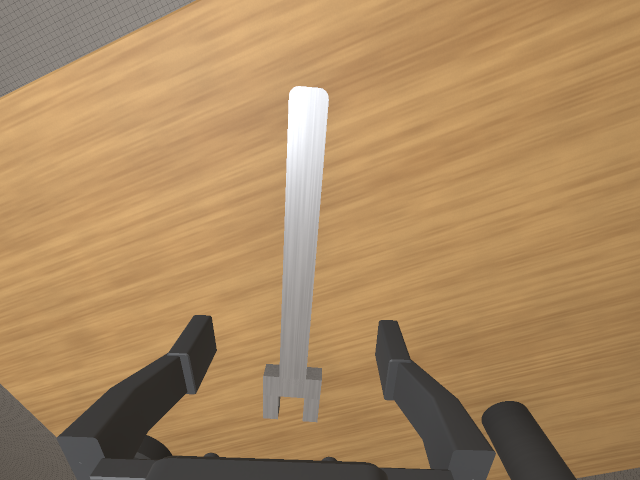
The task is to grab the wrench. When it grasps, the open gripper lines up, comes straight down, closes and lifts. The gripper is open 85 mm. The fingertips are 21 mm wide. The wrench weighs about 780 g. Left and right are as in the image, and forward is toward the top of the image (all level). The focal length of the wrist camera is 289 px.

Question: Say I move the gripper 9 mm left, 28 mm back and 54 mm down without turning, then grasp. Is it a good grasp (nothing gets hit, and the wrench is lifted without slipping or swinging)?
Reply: No
